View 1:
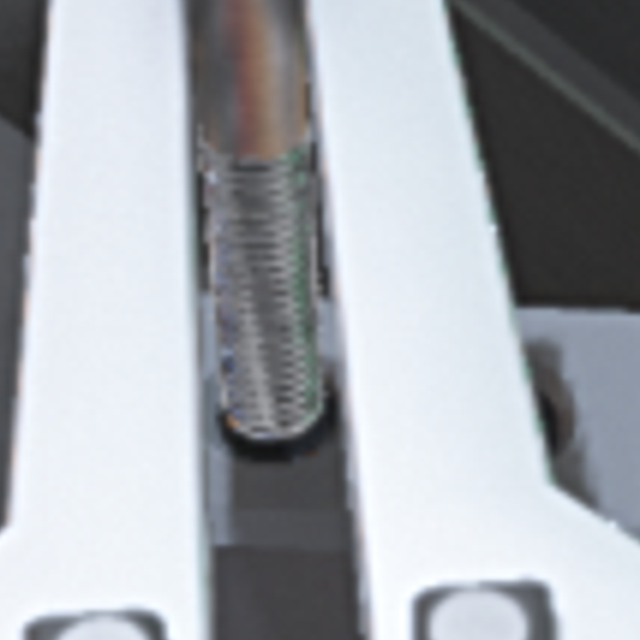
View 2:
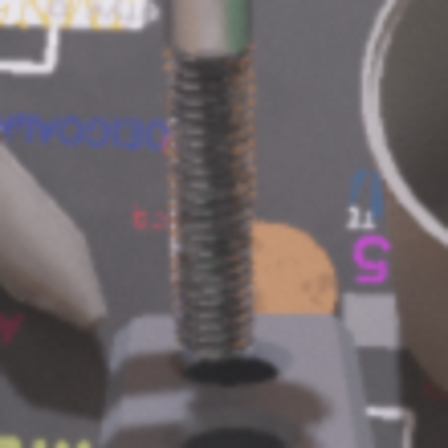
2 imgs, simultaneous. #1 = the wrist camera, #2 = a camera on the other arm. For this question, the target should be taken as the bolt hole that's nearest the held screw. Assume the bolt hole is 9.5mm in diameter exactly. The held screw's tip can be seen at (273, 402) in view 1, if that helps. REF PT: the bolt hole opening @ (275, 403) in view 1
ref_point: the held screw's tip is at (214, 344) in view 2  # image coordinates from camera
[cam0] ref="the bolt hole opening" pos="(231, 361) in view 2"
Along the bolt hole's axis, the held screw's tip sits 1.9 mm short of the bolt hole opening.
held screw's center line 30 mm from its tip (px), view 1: (253, 117)
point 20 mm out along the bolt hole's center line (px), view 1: (247, 222)
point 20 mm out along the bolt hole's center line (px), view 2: (226, 160)
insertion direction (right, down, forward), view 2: [0.01, 0.89, 0.45]
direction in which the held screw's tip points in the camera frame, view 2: [0.00, 0.87, 0.50]
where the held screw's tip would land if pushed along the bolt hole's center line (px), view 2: (215, 362)
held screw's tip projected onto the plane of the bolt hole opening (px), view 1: (275, 418)
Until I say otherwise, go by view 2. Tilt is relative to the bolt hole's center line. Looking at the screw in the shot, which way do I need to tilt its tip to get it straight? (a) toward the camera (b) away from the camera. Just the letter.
a
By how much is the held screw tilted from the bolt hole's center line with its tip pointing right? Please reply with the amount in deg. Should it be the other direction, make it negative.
-0.7
